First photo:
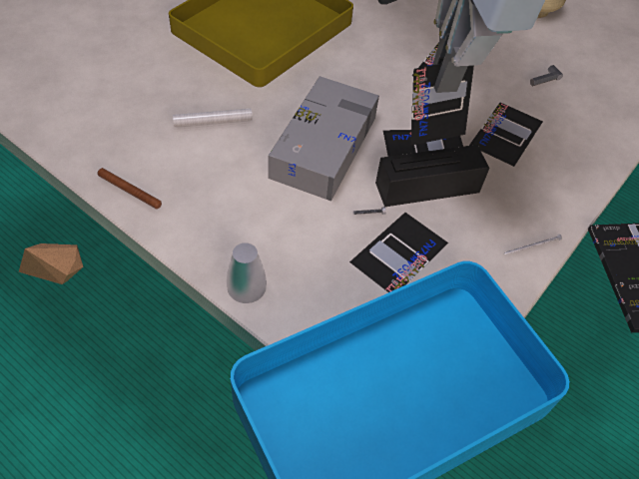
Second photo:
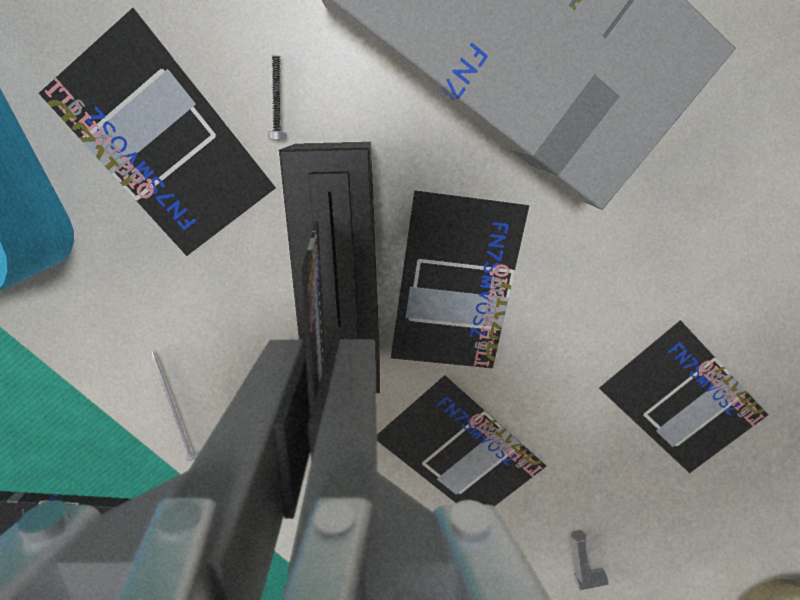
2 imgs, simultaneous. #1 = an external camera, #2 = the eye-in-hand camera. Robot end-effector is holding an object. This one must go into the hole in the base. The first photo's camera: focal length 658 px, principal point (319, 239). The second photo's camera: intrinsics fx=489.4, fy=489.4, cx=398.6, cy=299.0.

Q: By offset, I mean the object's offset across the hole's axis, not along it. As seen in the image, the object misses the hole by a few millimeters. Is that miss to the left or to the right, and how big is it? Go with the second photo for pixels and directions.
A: To the left, 0.6 mm

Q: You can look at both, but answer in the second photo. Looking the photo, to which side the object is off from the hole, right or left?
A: Left

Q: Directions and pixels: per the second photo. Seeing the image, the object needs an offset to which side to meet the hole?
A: The right

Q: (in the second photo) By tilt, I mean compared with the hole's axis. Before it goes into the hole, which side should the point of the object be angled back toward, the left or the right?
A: It should be angled back toward the right.

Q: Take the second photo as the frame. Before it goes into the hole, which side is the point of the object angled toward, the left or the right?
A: It's angled toward the left.

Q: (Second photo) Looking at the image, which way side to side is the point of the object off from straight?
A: Left

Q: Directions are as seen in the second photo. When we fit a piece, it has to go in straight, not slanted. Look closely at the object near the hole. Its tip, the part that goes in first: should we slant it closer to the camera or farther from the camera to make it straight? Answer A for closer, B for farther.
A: A

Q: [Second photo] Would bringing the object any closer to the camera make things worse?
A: No

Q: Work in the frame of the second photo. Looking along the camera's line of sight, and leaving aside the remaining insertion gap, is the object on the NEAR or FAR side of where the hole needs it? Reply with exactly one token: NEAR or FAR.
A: FAR
